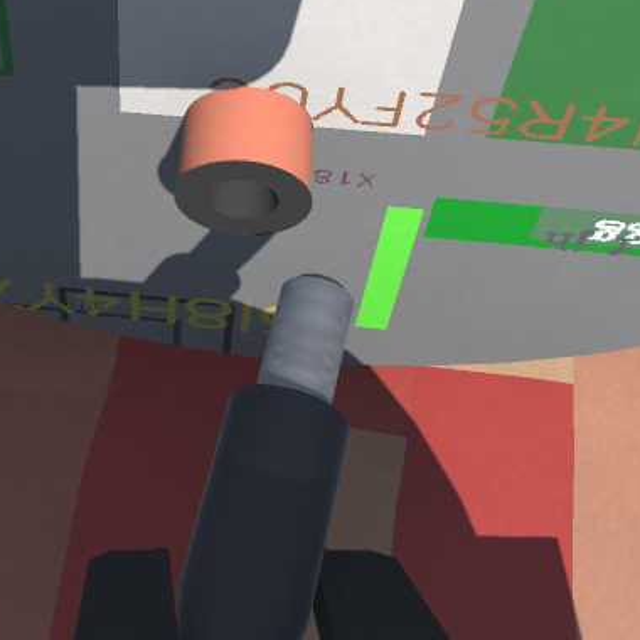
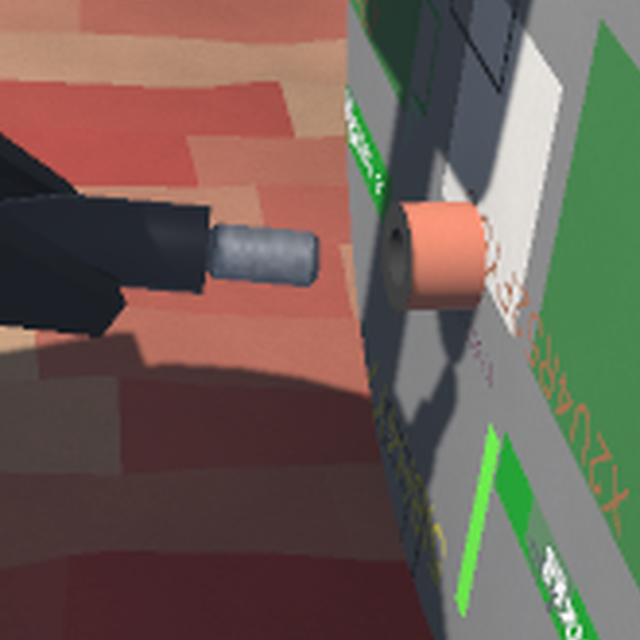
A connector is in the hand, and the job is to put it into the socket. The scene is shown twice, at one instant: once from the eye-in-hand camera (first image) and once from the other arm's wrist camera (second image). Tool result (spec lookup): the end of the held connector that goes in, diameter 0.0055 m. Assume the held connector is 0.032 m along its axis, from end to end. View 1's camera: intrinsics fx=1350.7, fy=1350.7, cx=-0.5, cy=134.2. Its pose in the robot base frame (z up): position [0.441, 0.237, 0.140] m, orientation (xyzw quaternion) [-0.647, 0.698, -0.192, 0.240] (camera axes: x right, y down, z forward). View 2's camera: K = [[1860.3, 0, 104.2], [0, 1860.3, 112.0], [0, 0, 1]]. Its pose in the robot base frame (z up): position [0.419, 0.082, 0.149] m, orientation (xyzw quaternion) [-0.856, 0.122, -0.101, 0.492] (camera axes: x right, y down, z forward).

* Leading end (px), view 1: (319, 287)
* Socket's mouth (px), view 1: (242, 199)
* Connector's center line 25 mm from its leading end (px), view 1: (243, 601)
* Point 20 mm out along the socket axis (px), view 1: (227, 420)
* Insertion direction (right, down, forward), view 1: [0.16, -0.81, 0.56]
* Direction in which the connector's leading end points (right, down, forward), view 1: [0.33, -0.78, 0.53]
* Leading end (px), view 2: (318, 260)
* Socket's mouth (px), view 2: (397, 257)
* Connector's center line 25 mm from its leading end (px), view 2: (64, 237)
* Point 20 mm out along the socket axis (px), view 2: (205, 260)
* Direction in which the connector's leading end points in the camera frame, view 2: [1.00, 0.09, -0.03]
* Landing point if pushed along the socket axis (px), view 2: (417, 258)
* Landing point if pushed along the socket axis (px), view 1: (322, 179)

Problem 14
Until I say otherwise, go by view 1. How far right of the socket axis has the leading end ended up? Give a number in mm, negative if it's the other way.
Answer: 6.4

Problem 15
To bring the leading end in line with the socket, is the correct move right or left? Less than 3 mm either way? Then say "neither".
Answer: Left

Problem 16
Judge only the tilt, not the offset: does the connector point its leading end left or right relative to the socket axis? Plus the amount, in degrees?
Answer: Right, 10 deg

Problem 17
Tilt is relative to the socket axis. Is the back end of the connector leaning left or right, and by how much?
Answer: Left, 10°

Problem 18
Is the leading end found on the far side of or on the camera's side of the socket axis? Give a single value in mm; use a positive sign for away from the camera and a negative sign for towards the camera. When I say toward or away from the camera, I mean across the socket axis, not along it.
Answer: -3.7

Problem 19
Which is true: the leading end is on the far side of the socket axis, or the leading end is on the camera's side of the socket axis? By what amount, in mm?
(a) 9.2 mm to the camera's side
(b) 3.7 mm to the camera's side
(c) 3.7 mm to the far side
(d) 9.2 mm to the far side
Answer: b

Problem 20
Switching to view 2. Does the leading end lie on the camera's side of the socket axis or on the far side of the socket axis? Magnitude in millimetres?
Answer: Camera's side, 7.4 mm

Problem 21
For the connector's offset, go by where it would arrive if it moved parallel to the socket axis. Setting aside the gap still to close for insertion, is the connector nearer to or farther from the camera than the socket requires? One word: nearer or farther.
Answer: nearer

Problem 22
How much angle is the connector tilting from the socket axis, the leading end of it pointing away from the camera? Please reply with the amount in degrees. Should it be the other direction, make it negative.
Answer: -8
